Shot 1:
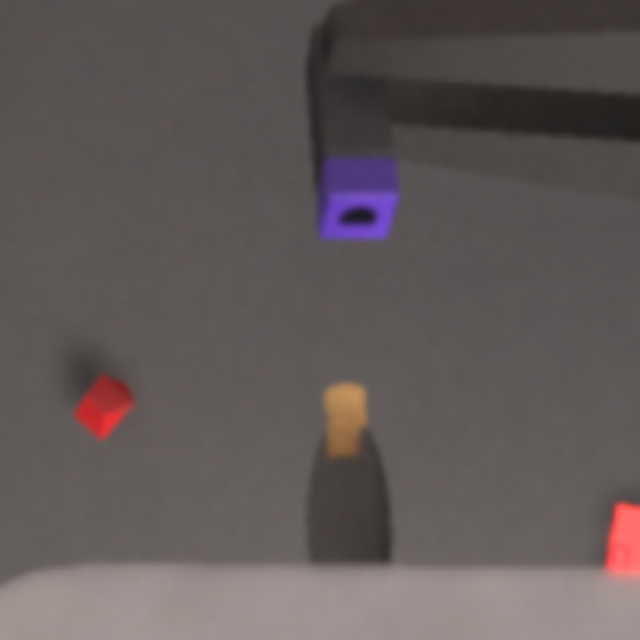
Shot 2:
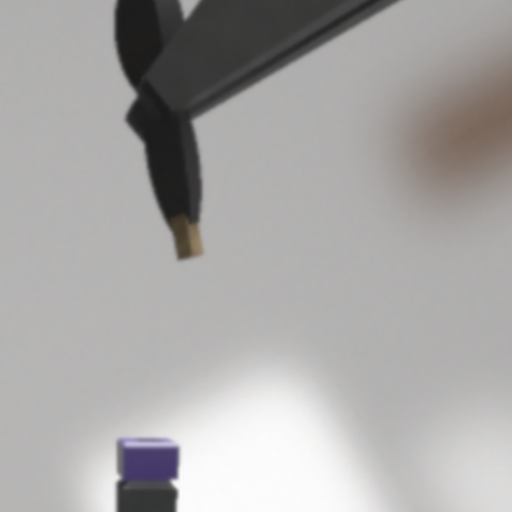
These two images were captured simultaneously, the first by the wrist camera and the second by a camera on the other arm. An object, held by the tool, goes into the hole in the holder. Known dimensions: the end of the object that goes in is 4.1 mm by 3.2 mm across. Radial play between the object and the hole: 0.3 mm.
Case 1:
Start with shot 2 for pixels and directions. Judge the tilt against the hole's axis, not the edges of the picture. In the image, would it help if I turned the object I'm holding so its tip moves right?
No
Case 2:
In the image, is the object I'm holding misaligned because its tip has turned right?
Yes
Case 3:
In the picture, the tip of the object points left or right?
right
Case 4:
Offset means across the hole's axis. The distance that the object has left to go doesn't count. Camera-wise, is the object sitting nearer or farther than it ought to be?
farther
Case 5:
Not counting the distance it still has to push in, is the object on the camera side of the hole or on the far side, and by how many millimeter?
On the far side, 5.7 mm.
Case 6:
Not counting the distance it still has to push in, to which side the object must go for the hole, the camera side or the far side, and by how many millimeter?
To the camera side, 5.7 mm.
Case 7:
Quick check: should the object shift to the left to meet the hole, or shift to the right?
It should shift to the left.
